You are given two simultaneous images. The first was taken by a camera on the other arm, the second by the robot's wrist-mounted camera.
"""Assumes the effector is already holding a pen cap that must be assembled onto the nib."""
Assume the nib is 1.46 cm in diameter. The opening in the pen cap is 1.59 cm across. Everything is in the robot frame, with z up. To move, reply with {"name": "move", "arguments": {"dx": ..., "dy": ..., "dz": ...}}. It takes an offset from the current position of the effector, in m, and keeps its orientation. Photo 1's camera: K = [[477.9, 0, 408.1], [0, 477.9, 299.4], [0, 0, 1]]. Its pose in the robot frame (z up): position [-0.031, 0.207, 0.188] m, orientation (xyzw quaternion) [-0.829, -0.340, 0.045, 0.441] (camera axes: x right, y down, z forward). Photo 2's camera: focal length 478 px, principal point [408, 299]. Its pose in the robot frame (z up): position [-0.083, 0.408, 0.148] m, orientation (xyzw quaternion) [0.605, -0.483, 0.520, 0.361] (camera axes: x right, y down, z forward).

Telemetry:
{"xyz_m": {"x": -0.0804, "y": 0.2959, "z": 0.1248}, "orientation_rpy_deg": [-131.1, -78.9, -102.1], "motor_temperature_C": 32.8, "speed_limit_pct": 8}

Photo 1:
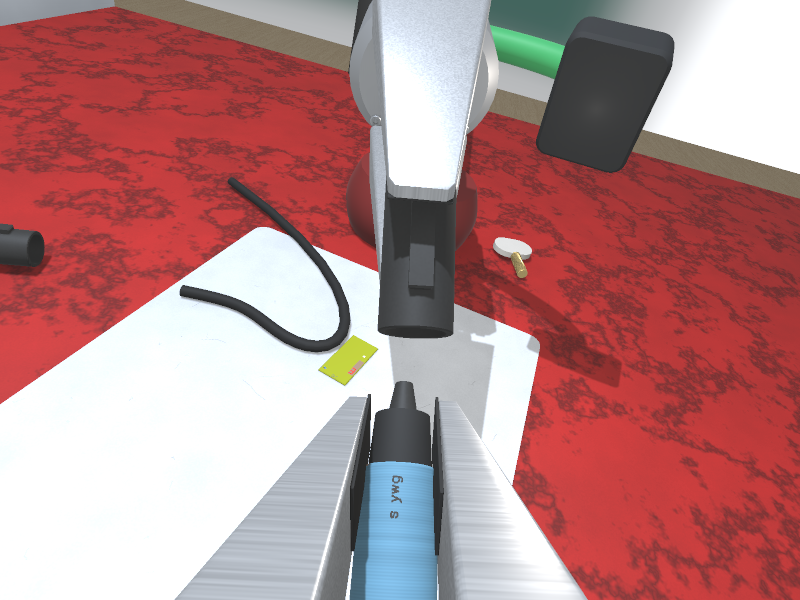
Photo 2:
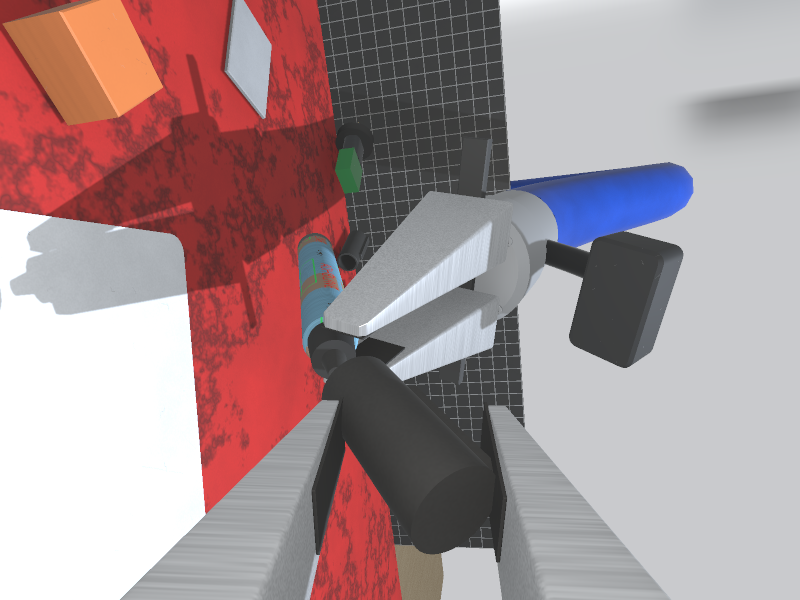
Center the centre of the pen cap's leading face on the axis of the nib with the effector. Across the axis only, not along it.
{"name": "move", "arguments": {"dx": -0.0021, "dy": 0.0005, "dz": -0.0042}}
